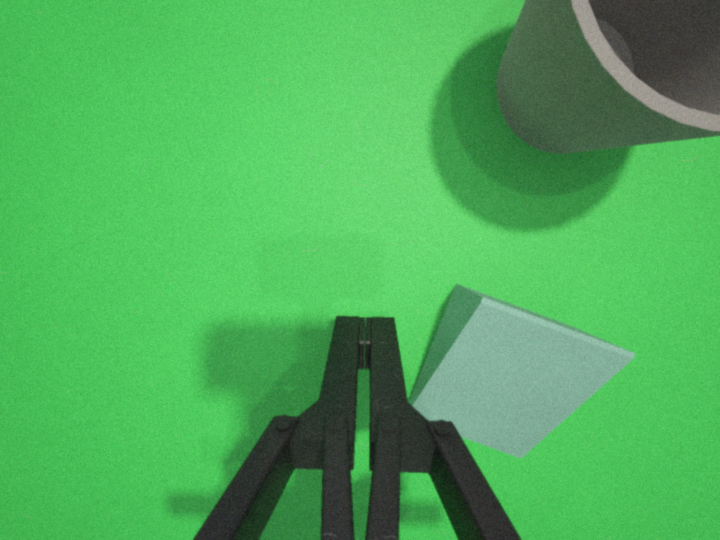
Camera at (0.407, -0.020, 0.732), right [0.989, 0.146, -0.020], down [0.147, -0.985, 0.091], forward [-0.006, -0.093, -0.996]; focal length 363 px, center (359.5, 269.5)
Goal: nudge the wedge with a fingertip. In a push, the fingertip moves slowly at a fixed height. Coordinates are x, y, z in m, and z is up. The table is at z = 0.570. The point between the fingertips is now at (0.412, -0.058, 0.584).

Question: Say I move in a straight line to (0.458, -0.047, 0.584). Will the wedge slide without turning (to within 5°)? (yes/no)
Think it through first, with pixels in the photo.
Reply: The push goes from (364, 329) to (481, 320).
In the photo, it goes mostly right.
The center of mass is at (506, 362).
The push's line passes above the center of mass.
Pushing right, above the center of mass, turns it clockwise.
Answer: no
